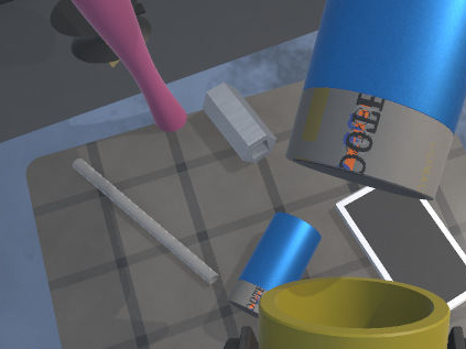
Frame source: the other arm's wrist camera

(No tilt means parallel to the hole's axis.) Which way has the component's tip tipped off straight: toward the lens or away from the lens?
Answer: Toward the lens, by 5.4°.
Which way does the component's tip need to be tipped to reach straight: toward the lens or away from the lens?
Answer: Away from the lens, by 5.4°.
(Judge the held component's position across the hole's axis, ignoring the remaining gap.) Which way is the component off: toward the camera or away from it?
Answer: Away from the camera, 7.7 mm.
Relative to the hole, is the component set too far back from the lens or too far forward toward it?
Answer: Too far back from the lens, 7.7 mm.
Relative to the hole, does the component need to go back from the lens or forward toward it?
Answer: Forward toward the lens, 7.7 mm.
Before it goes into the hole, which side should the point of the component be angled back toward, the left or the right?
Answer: It should be angled back toward the right.
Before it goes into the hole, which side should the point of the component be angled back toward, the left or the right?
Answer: It should be angled back toward the right.
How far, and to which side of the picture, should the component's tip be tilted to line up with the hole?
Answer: 13.7° to the right
